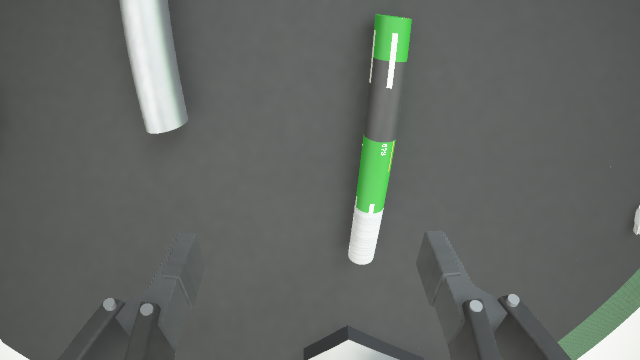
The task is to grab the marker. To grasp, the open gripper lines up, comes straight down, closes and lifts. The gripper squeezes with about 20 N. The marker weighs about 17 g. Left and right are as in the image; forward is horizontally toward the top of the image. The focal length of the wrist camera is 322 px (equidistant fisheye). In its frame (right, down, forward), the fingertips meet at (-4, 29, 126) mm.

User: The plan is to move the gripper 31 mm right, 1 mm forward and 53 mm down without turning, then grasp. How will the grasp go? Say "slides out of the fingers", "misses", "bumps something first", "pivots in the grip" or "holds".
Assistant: holds
